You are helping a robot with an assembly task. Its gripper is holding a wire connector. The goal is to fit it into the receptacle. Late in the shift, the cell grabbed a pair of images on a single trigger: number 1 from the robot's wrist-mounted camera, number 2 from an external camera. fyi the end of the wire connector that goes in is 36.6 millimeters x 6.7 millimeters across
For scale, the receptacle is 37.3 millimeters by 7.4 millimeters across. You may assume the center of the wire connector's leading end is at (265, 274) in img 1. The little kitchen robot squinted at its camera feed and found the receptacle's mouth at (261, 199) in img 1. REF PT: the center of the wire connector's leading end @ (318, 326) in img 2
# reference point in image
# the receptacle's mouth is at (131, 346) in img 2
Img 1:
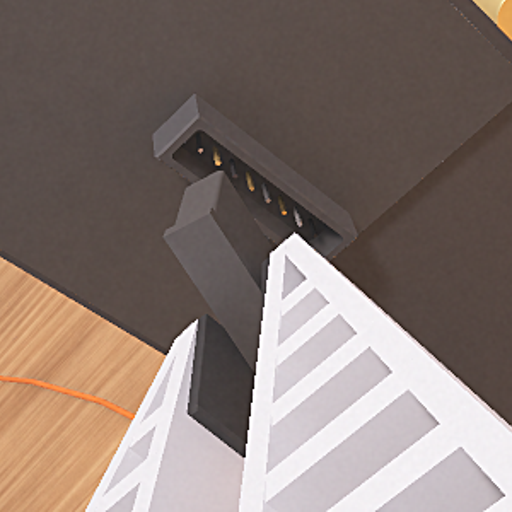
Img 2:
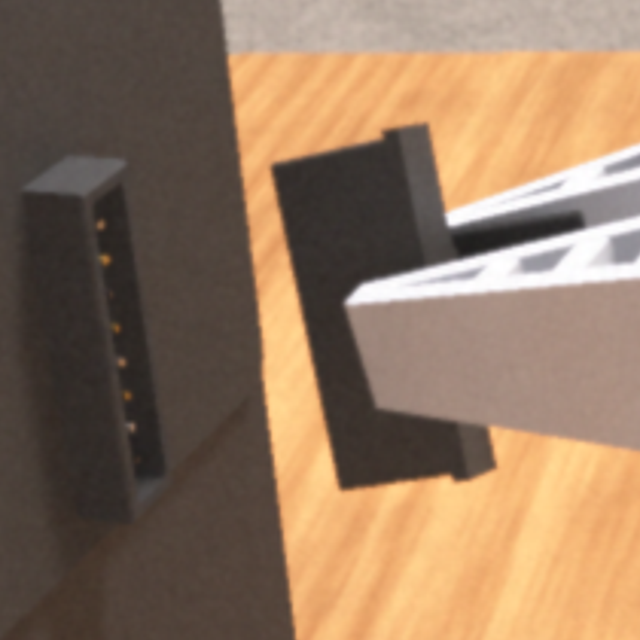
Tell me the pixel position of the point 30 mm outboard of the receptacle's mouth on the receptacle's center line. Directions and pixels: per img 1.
(291, 314)
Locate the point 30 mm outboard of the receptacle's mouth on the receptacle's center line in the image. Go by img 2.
(368, 369)
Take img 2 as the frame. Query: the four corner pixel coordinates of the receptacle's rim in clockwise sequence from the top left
(91, 204), (122, 180), (167, 477), (138, 504)
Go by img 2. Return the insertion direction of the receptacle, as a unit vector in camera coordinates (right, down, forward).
[-0.92, -0.14, 0.35]
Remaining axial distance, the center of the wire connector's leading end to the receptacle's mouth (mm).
24 mm
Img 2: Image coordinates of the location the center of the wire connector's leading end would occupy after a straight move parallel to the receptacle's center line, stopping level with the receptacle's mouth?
(126, 309)
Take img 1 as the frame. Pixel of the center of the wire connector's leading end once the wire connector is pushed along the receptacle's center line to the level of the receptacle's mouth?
(244, 185)
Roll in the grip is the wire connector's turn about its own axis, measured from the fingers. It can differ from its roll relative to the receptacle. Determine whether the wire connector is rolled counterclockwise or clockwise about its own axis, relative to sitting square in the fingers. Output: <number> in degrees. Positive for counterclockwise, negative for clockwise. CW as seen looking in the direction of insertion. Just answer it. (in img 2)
-16
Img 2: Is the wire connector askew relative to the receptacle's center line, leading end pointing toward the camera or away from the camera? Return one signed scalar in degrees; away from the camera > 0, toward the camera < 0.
+7
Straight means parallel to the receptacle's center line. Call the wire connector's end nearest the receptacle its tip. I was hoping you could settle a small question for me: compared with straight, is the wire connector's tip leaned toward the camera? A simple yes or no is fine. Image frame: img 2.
No
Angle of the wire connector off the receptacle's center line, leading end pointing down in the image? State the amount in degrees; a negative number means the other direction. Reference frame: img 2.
+13
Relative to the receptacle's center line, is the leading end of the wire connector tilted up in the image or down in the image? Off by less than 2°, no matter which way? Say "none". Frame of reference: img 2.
down
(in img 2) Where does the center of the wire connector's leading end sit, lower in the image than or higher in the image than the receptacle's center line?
higher
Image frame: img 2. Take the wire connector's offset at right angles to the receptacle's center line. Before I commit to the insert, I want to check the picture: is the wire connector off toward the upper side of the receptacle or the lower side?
It's off toward the upper side in the picture.
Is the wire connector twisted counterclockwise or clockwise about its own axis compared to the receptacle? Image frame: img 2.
clockwise
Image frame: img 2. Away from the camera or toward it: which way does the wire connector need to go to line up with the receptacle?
away
